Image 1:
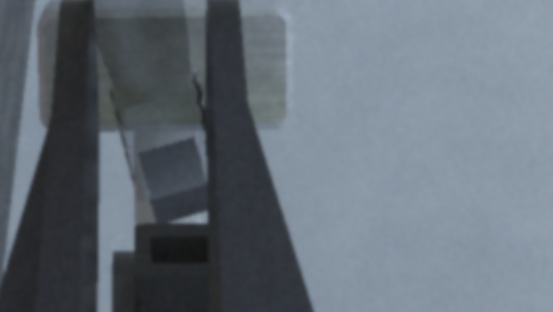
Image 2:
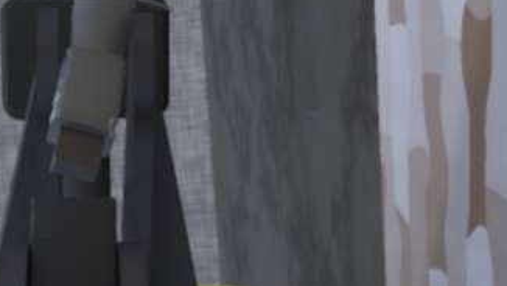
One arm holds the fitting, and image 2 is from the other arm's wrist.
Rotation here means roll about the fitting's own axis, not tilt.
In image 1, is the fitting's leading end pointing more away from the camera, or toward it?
Away
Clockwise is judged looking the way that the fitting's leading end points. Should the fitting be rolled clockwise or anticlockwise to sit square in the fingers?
Clockwise
